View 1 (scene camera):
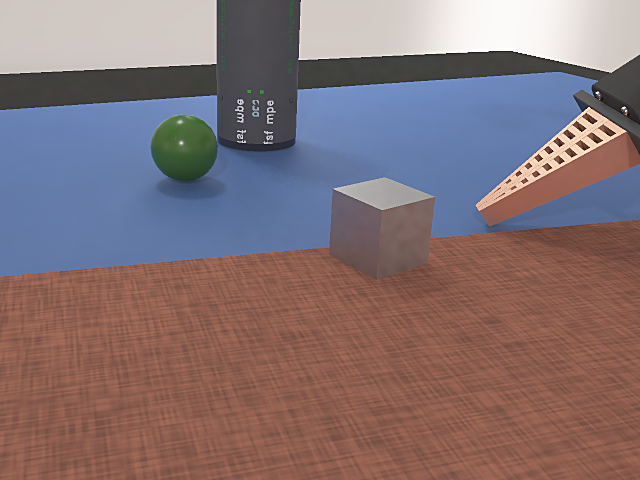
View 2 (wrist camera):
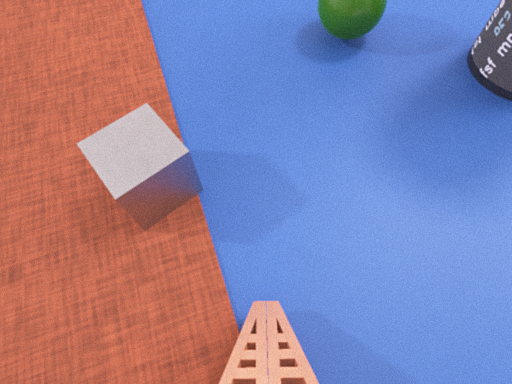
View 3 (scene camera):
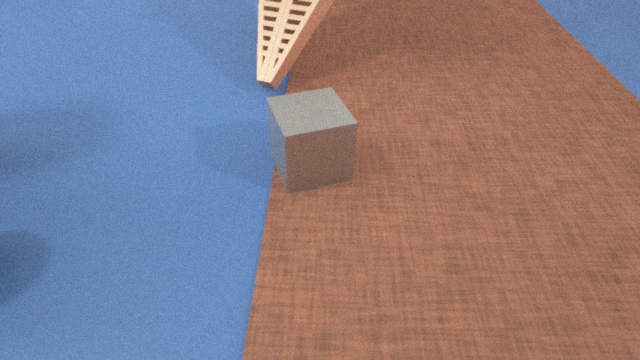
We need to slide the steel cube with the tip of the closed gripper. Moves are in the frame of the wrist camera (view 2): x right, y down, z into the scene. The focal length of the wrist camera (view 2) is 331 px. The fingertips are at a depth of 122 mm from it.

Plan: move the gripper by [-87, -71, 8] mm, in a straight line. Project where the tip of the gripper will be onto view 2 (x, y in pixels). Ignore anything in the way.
[44, 122]

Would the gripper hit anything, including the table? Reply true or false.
true
